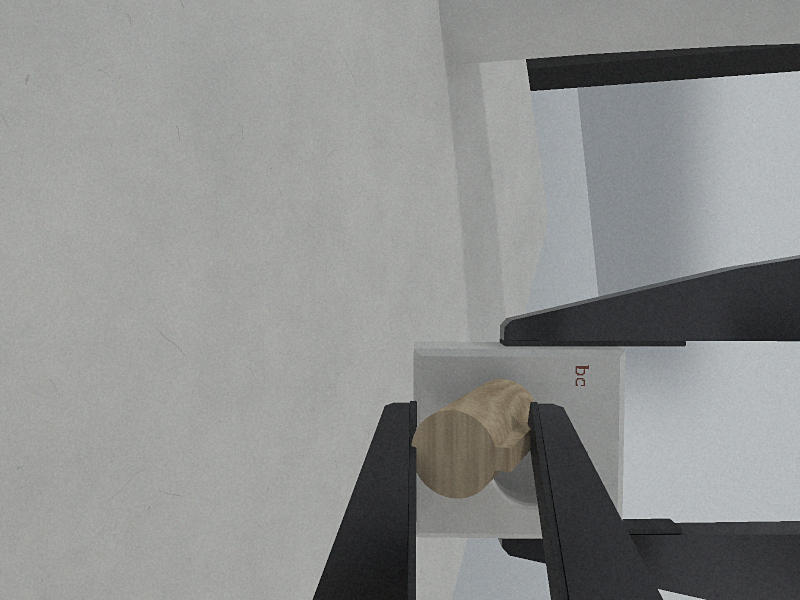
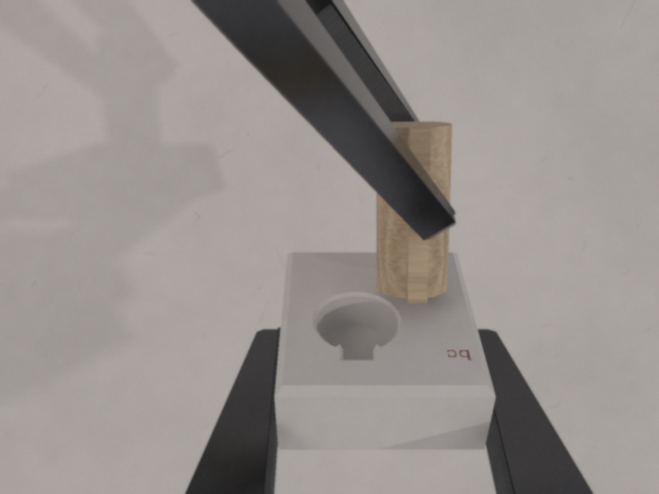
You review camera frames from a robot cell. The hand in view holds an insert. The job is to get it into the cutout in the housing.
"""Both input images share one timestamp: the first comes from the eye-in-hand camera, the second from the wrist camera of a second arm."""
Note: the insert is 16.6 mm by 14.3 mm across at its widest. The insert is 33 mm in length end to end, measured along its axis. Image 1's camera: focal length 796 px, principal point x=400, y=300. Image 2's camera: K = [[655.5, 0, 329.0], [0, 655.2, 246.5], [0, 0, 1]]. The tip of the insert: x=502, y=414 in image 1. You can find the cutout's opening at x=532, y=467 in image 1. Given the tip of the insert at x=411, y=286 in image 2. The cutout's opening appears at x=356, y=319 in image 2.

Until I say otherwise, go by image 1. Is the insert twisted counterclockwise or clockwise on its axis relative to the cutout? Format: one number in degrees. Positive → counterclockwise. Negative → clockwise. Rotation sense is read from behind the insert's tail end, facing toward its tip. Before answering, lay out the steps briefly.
Across its tip, its midline runs from x=502, y=450 to x=503, y=379
Matched to the cutout, that would run from x=502, y=450 to x=503, y=379
So it's rolled about 0°
=> 0
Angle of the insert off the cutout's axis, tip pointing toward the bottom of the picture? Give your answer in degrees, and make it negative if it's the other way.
-1
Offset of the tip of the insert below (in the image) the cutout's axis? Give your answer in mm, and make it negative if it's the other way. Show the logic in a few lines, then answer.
Tip at x=502, y=414, cutout at x=532, y=467
Gap along the axis ≈ 3.2 mm
Pushed straight in, it lands at x=501, y=411
Its miss has a component of 55.3 px toward the top of the picture
Scale that way ≈ 4.9 px/mm
Offset = 55.3 / 4.9 = 11.3 mm
=> -11.3
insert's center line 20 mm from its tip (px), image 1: x=474, y=437
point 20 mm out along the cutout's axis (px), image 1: x=548, y=496
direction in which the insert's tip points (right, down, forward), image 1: [0.36, -0.06, 0.93]
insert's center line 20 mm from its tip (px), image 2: x=413, y=189
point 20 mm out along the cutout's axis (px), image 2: x=359, y=237
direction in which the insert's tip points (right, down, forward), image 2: [0.02, 0.96, 0.26]
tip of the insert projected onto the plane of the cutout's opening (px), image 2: x=410, y=298
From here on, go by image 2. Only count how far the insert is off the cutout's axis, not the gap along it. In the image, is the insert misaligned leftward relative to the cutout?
No
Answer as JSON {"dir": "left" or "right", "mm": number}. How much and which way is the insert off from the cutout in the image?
{"dir": "right", "mm": 10.5}
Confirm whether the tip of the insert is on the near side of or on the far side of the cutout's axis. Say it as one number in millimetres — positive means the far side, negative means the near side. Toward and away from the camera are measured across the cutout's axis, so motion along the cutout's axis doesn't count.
7.7
